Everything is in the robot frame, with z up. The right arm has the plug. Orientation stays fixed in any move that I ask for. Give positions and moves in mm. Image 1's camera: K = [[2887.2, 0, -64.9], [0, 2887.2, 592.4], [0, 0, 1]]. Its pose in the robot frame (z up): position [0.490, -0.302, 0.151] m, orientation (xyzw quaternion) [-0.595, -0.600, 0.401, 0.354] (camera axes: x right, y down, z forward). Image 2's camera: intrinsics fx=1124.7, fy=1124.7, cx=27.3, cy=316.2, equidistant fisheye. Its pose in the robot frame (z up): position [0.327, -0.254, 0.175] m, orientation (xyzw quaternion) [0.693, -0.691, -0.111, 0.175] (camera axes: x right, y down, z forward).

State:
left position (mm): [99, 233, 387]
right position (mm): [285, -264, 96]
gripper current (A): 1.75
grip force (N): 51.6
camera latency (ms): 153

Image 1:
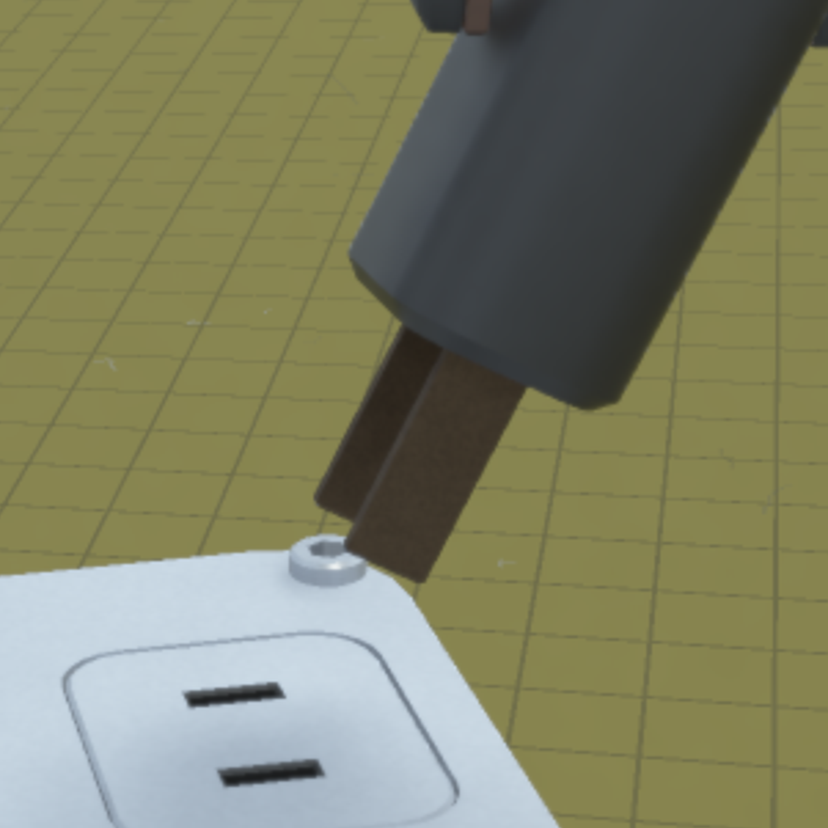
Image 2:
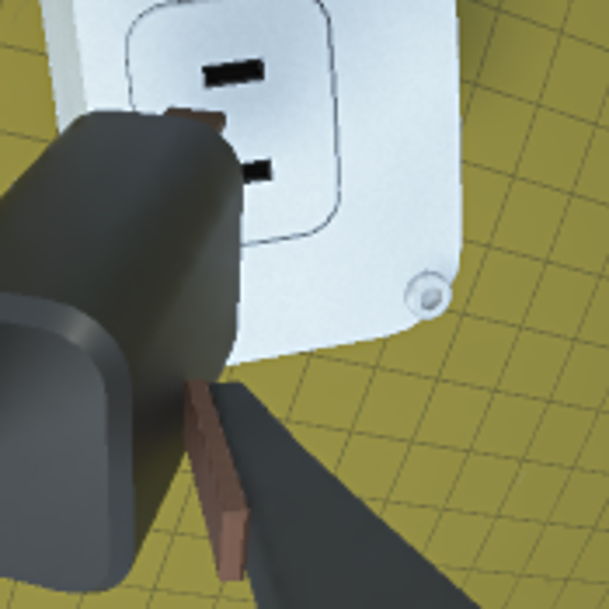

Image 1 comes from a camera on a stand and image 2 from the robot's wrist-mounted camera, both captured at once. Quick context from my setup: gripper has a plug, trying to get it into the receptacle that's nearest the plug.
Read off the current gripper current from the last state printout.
1.75 A

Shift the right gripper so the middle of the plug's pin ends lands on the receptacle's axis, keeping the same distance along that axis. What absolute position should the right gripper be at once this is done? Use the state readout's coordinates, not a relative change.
[287, -272, 96]
